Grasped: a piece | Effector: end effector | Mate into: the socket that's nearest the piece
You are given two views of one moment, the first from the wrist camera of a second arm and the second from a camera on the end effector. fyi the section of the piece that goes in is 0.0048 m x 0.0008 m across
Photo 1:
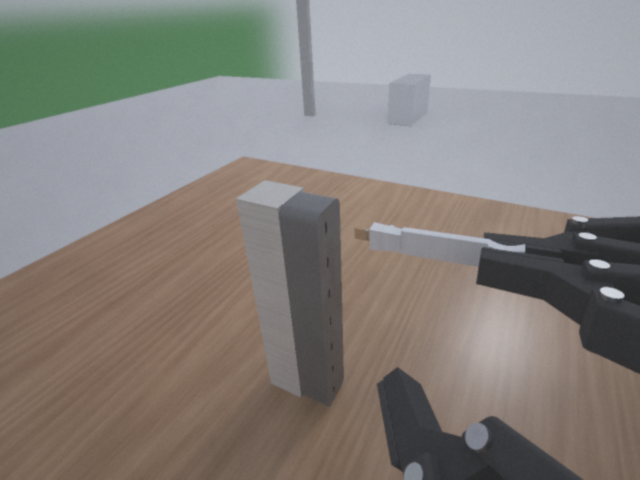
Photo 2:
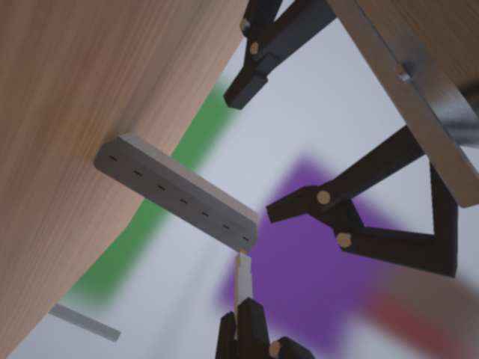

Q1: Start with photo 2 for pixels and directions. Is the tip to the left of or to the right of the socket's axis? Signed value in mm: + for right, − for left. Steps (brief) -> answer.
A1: Tip at (243, 250), socket at (245, 238)
Gap along the axis ≈ 11.3 mm
Pushed straight in, it lands at (243, 240)
Its miss has a component of 2.8 px left
Scale that way ≈ 1.41 px/mm
Offset = 2.8 / 1.41 = 2.0 mm
Final answer: -2.0
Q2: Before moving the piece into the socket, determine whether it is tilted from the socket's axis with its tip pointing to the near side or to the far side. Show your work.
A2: If it were straight, the piece would be seen about 37° from end-on
It's seen about 41° from end-on
Its rear end leans 41 - 37 = 4° to the far side, so its tip points to the near side
Final answer: Near side
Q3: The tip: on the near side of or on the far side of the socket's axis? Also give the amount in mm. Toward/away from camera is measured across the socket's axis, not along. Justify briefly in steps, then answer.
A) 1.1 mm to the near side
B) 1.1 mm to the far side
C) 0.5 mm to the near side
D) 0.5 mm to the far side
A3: Photo 2: tip at (243, 250), socket at (245, 238)
Photo 1: tip at (354, 233), socket at (326, 227)
Let g be the gap along the axis, d the offset away from photo 2's camera, and s the offset to the right in photo 2
s ≈ -2.0 mm
In photo 2 it looks 7.2 mm out along the axis: 0.56 g + 0.83 d + 0.01 s = 7.2
In photo 1 it looks 11.2 mm out along the axis: 0.91 g + 0.13 d - 0.39 s = 11.2
Solving: g = 11.3 mm, d = 1.1 mm
Final answer: B
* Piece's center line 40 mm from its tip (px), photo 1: (466, 250)
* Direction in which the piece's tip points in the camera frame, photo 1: [-0.90, -0.14, 0.40]
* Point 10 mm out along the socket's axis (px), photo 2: (246, 247)
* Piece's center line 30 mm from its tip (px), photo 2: (243, 288)
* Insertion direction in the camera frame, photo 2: [0.00, -0.34, 0.94]
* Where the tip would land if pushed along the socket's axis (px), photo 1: (328, 227)
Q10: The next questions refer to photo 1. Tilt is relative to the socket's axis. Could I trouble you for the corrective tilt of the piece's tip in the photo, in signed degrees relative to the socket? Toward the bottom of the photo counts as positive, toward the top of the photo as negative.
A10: -4°
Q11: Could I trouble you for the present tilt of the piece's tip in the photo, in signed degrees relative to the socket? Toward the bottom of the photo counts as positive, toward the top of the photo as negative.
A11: +4°
